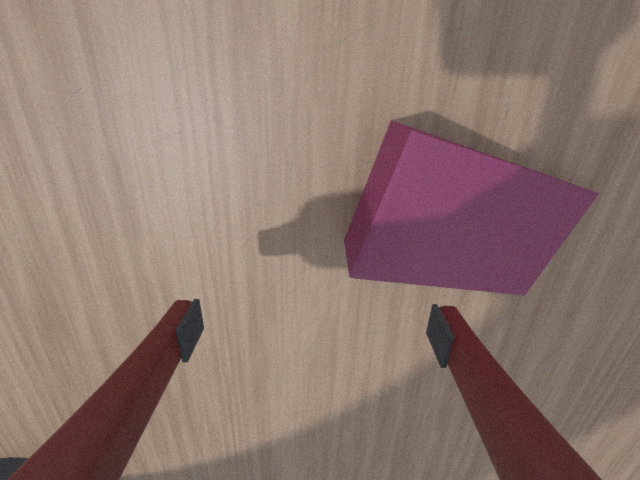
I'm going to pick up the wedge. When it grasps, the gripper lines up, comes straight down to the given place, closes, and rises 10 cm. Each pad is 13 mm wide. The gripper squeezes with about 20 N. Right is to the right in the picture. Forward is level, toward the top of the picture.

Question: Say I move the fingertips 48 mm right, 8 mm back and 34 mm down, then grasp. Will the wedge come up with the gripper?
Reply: No

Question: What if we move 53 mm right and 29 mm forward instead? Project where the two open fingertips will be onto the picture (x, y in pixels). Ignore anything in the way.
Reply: (362, 236) and (617, 242)

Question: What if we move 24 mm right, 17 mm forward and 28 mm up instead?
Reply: (250, 330) and (571, 336)
